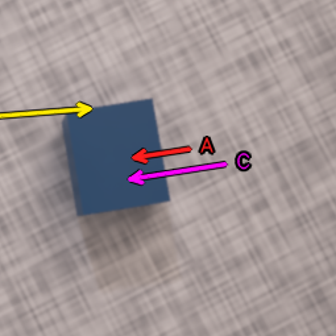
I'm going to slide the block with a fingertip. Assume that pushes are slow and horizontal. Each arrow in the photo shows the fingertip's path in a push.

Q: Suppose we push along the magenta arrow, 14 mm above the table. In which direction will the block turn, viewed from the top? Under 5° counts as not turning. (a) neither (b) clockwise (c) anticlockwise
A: b
